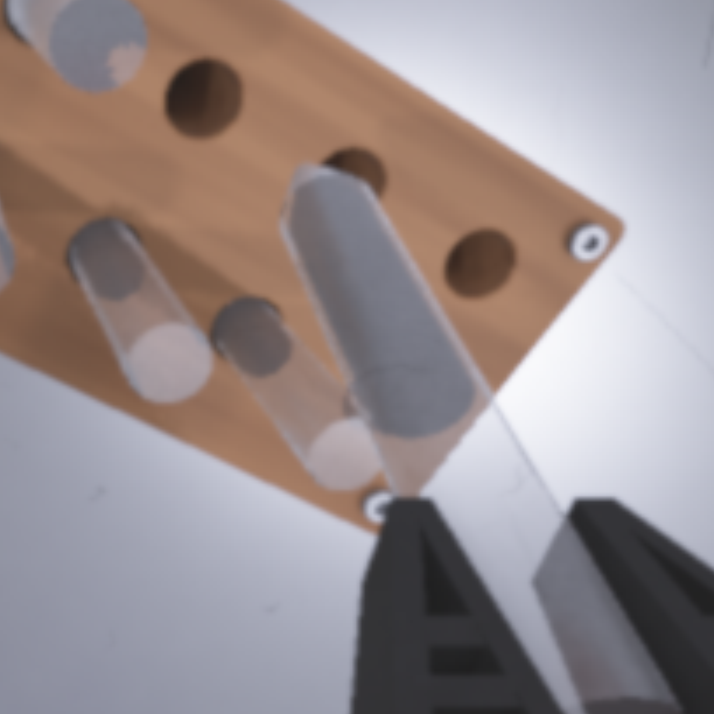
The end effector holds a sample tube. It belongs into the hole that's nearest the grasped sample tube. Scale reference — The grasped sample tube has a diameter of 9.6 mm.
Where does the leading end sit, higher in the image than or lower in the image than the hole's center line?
lower

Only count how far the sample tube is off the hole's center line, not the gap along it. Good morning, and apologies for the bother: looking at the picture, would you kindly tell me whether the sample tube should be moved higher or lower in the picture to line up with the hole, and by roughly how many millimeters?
Higher, by 2.3 mm

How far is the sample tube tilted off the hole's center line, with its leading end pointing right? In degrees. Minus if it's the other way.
5

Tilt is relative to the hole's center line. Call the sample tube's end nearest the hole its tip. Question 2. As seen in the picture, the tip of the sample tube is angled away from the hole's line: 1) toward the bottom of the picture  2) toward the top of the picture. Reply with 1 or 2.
2

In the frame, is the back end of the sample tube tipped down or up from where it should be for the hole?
down

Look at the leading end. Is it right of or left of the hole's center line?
right

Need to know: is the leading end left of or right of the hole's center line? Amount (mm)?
2.6 mm right
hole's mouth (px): [203, 99]
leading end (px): [305, 172]
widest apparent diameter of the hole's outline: 83 px
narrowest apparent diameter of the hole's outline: 75 px
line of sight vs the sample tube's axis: 34 degrees
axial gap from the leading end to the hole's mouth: 30.3 mm
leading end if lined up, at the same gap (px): [284, 152]
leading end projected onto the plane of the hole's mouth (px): [220, 115]
